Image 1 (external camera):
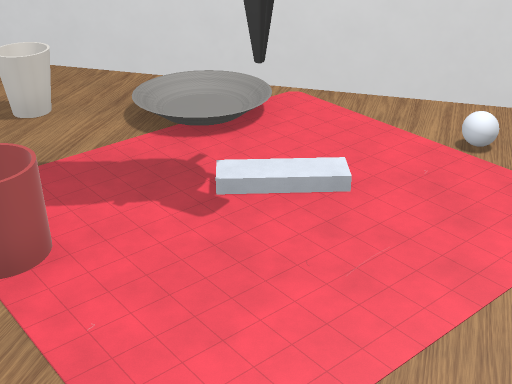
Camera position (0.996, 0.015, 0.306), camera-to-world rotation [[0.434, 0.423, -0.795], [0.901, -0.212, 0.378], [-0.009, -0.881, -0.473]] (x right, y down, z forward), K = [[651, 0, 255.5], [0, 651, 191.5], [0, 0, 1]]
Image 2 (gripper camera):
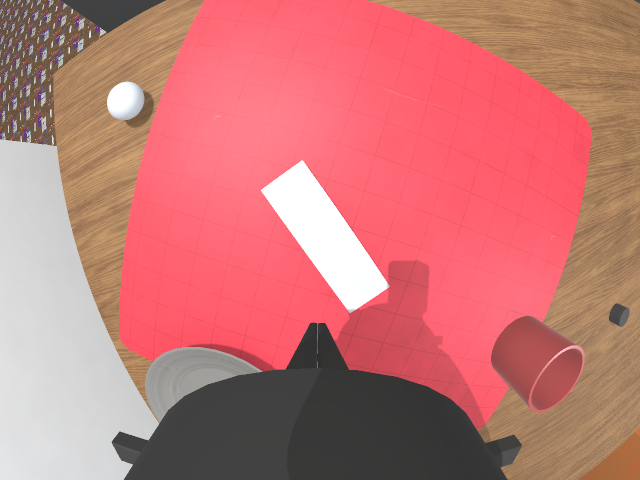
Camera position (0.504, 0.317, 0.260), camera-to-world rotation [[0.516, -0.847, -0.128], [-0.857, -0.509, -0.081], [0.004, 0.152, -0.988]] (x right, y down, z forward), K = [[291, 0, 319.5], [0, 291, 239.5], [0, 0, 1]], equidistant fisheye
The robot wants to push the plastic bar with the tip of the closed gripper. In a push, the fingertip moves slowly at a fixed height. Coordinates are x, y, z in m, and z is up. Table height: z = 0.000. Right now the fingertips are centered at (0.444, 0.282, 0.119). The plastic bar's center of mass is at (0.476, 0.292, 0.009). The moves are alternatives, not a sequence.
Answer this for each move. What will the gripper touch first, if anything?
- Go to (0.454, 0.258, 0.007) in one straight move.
The plastic bar
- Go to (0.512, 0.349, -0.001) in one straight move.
The plastic bar
